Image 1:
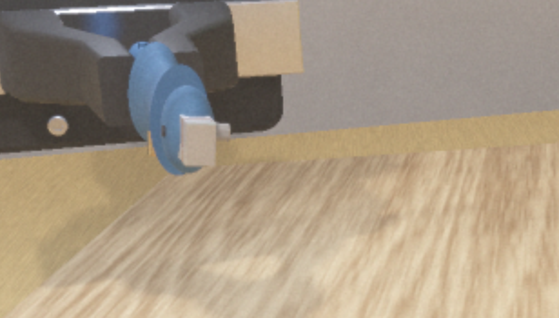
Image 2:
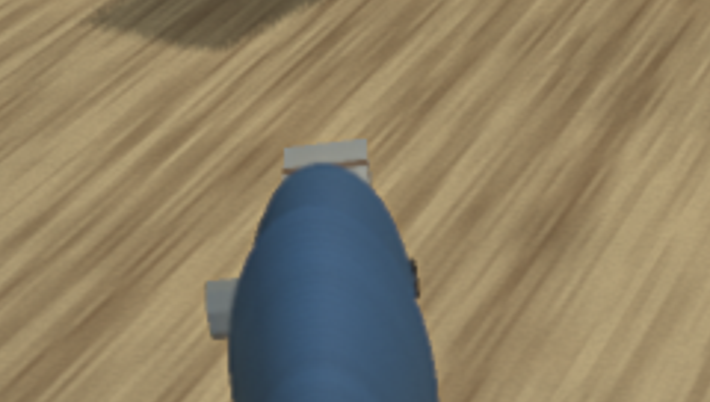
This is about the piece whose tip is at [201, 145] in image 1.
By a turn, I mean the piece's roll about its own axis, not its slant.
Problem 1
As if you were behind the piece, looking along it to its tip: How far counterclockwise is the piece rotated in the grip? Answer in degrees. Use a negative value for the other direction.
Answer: 7

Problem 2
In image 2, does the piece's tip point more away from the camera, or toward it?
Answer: away

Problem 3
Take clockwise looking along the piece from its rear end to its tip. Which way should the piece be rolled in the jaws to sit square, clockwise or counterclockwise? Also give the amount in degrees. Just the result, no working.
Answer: clockwise, 7 deg
